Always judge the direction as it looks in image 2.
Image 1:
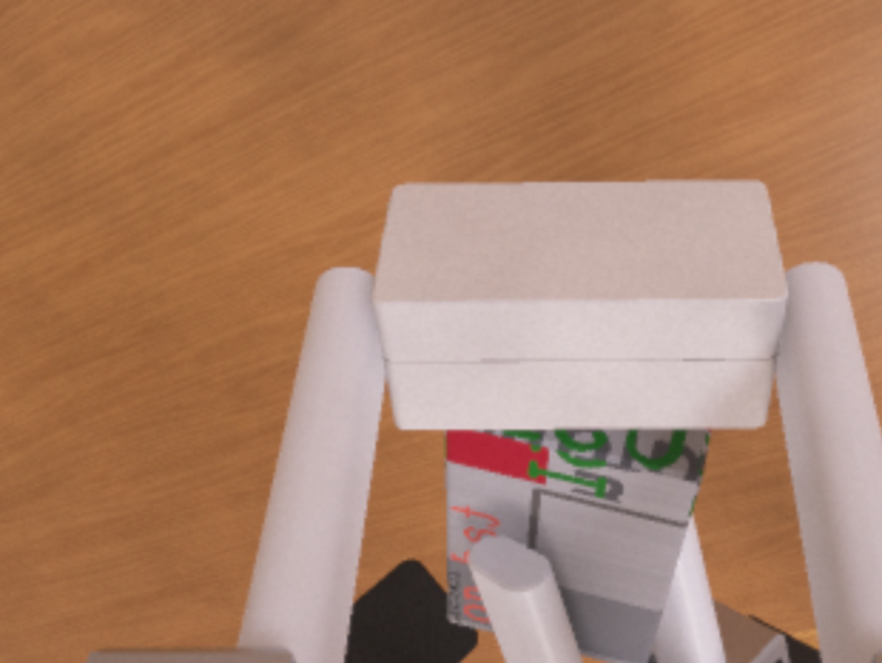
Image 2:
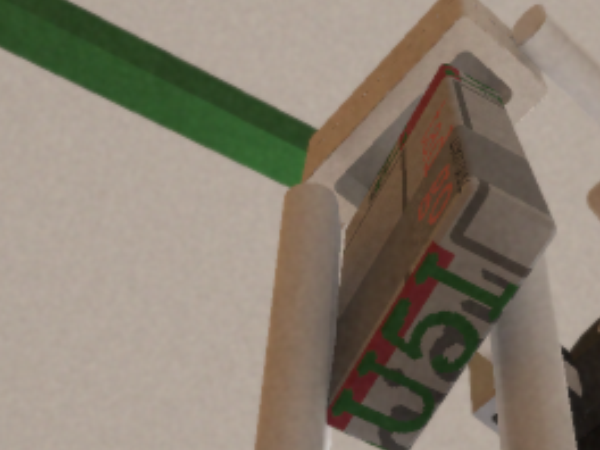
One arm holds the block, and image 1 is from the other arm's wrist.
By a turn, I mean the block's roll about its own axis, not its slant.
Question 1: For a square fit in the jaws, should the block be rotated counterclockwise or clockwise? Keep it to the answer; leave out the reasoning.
Counterclockwise
